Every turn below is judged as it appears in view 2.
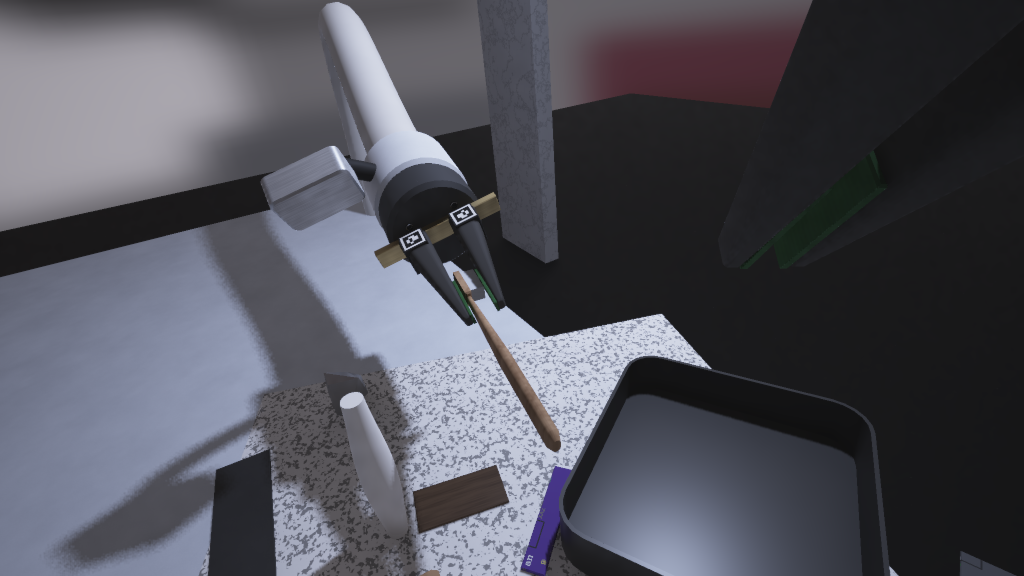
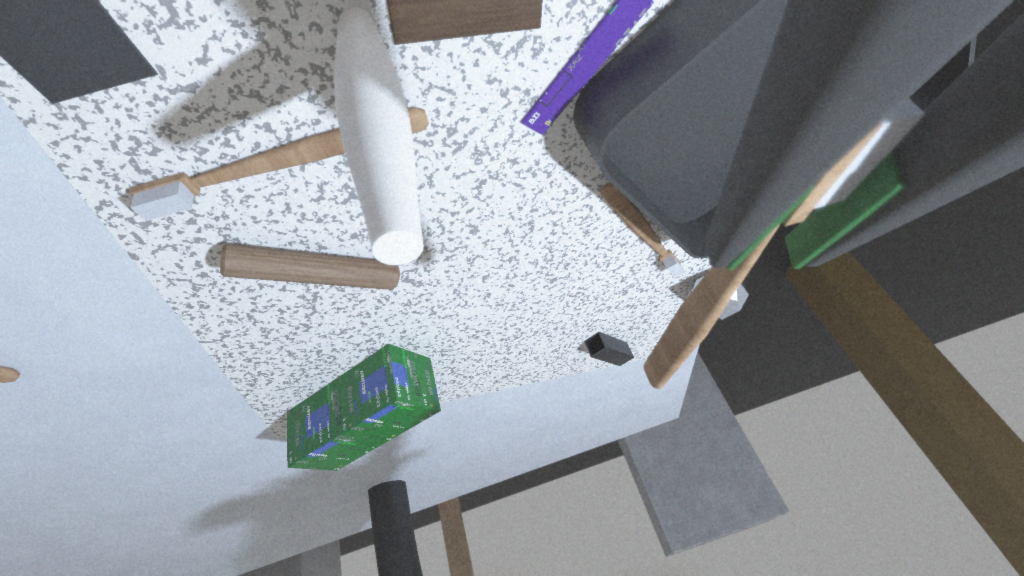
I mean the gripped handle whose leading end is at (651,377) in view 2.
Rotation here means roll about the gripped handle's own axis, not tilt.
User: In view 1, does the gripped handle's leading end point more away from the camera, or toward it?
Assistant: Toward
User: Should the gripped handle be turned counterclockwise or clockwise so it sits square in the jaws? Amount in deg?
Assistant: 16° clockwise
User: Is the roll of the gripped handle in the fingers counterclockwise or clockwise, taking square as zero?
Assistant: Counterclockwise
